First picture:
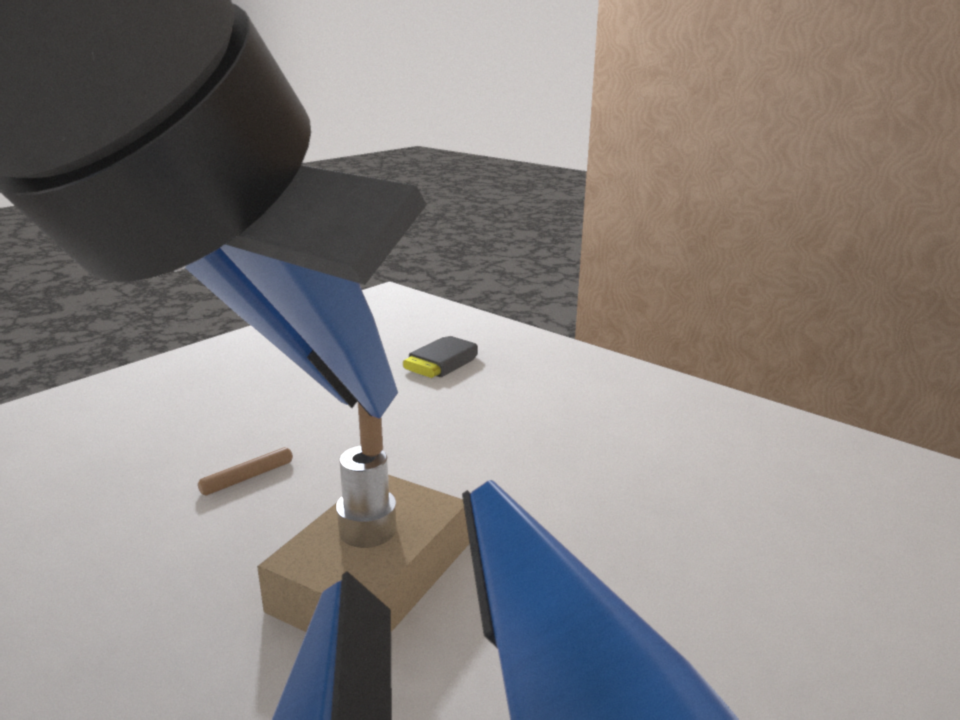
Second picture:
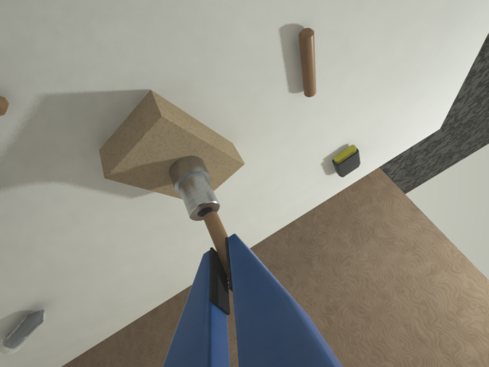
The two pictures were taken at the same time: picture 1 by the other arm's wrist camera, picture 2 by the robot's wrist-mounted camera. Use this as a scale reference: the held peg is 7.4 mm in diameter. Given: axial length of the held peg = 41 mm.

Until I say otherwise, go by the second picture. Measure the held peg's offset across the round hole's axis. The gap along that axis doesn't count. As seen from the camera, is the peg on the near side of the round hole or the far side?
far
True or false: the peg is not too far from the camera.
False
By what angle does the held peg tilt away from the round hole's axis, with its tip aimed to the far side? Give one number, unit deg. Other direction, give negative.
0
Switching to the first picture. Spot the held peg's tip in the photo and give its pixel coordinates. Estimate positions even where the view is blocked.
(372, 452)
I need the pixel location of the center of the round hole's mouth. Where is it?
(363, 457)
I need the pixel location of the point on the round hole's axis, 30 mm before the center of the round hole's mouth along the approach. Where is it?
(358, 374)
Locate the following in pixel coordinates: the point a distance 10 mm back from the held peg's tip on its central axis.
(370, 425)
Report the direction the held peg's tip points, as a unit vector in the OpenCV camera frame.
[-0.01, 0.91, 0.41]
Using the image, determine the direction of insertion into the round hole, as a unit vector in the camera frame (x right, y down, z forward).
[-0.01, 0.91, 0.41]
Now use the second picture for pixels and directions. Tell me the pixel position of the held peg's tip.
(209, 214)
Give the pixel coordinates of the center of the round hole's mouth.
(205, 211)
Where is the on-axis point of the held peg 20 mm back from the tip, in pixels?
(225, 250)
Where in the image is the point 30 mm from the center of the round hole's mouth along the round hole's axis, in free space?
(229, 269)
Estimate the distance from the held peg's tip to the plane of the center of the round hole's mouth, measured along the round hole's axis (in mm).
0.2 mm
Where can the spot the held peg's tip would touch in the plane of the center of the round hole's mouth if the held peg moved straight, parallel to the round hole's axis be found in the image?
(209, 214)
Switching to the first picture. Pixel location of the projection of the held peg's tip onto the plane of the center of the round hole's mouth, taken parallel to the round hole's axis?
(372, 452)
